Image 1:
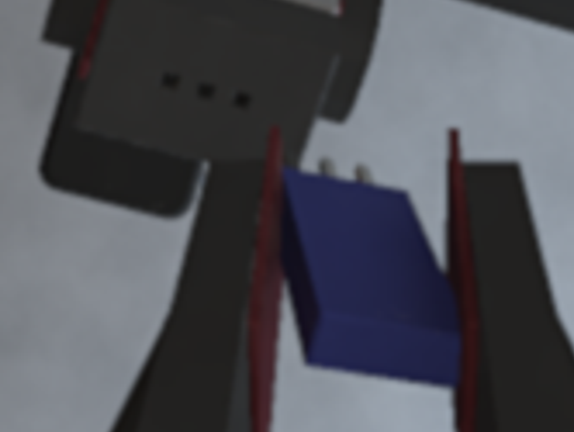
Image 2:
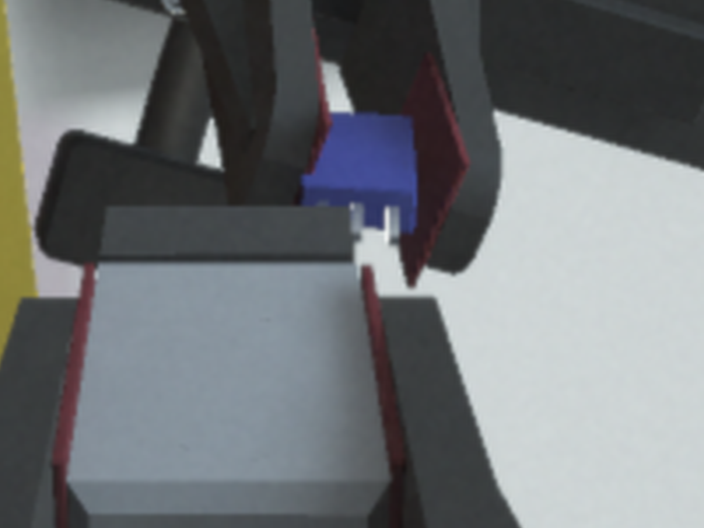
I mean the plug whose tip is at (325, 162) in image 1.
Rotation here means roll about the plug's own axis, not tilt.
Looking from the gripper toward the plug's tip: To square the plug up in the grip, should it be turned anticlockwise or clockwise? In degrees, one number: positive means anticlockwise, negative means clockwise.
15
